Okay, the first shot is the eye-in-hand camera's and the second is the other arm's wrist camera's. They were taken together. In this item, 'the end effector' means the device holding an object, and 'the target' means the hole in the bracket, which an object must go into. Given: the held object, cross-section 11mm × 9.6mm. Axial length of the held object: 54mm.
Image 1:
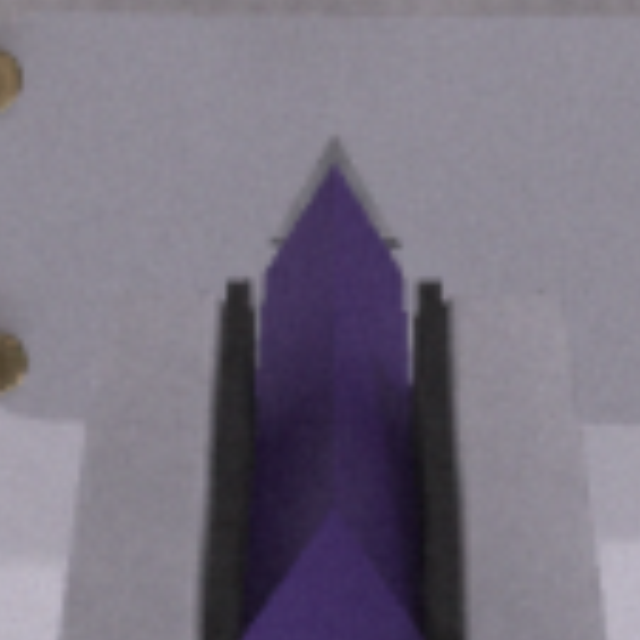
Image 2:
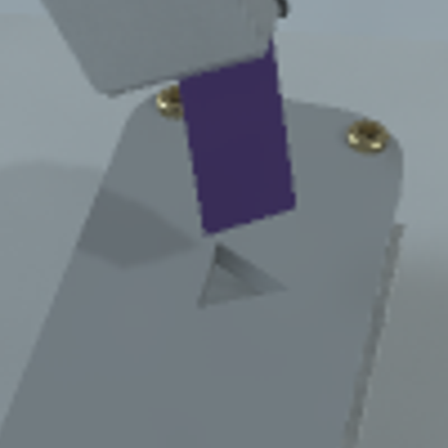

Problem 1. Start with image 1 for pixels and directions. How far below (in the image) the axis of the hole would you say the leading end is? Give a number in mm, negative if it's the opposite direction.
-0.1

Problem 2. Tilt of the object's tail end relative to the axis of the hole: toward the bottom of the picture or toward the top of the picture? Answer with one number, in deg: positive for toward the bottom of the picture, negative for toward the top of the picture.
11

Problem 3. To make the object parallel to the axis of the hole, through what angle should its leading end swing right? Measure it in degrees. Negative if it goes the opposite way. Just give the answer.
0
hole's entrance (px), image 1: (334, 209)
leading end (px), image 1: (334, 235)
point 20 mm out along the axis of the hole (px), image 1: (333, 260)
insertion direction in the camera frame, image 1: [0.00, -0.01, 1.00]
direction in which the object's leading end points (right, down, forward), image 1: [0.00, -0.19, 0.98]
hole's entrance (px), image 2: (235, 279)
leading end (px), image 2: (242, 206)
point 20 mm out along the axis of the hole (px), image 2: (246, 148)
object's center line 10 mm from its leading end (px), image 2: (231, 137)
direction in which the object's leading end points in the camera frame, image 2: [0.08, 0.82, 0.56]
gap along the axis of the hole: 11.4 mm
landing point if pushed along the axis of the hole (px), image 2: (235, 279)
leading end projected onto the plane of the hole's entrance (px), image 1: (334, 208)
